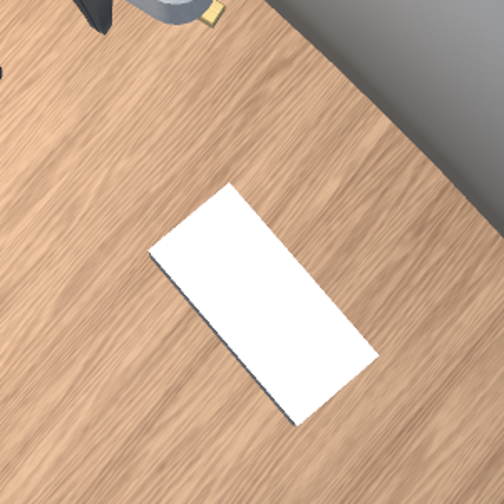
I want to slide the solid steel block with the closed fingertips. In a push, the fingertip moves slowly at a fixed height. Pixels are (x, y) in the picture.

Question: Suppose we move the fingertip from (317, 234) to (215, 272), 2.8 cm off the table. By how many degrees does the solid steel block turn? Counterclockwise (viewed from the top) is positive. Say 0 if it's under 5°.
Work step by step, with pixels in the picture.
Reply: In the picture, it goes mostly left.
The center of mass is at (261, 305).
The push's line passes above the center of mass.
Pushing left, above the center of mass, turns it counterclockwise.
Answer: 33
